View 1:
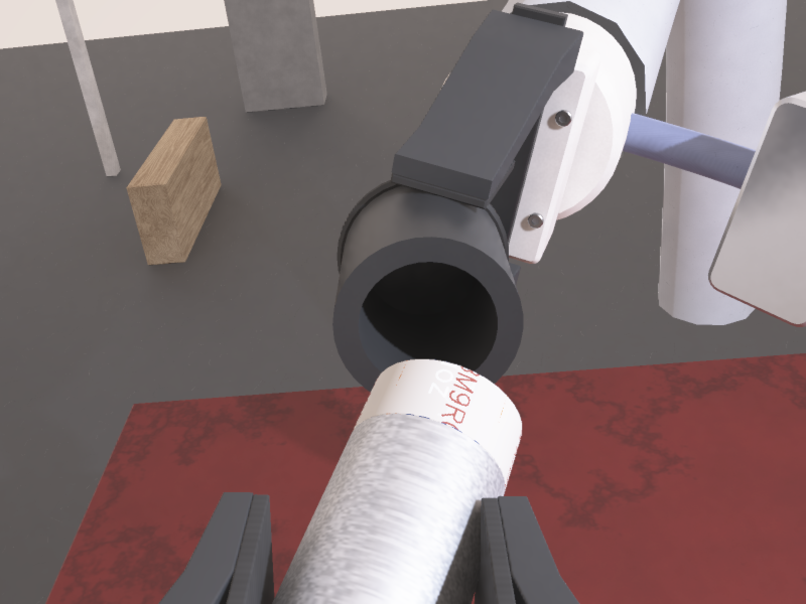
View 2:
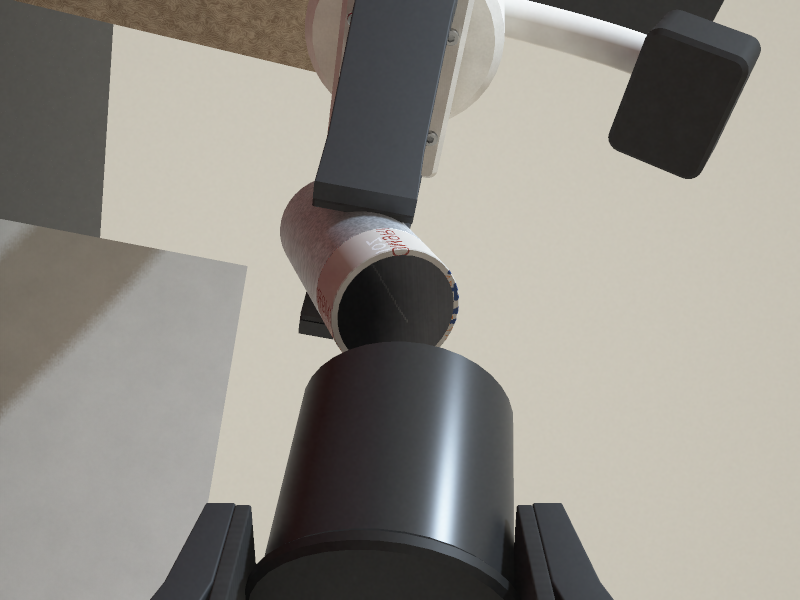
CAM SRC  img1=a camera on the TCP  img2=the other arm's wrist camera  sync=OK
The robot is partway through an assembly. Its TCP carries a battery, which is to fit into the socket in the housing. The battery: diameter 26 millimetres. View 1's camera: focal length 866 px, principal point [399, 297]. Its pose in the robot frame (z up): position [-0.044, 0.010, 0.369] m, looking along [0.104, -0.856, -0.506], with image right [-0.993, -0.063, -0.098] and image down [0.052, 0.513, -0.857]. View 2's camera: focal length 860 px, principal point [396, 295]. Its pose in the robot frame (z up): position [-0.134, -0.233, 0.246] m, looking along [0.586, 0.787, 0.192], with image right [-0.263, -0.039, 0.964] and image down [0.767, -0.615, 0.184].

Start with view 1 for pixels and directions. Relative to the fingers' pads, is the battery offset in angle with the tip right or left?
right
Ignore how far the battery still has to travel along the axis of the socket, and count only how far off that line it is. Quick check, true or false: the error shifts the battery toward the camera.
False
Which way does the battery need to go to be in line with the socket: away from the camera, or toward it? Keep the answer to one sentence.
It needs to go toward the camera.
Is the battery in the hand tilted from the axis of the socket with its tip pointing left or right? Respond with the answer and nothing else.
right
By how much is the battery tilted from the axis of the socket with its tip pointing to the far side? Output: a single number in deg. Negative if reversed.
-19.6
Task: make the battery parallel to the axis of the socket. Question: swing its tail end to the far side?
no
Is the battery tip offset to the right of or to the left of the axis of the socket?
right
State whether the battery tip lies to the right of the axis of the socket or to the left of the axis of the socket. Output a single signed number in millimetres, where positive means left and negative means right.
-2.0
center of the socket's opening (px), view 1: [428, 326]
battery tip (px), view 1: [446, 411]
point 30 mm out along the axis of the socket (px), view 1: [434, 407]
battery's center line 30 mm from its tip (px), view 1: [387, 567]
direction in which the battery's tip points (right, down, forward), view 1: [0.32, -0.67, 0.67]
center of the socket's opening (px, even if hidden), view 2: [406, 418]
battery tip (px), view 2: [396, 312]
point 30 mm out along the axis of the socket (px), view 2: [420, 304]
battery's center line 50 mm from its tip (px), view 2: [332, 227]
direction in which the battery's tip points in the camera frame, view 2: [0.31, 0.39, -0.87]
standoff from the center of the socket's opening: 23.7 mm
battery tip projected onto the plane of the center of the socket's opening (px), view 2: [383, 404]
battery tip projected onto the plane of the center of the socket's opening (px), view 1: [440, 347]
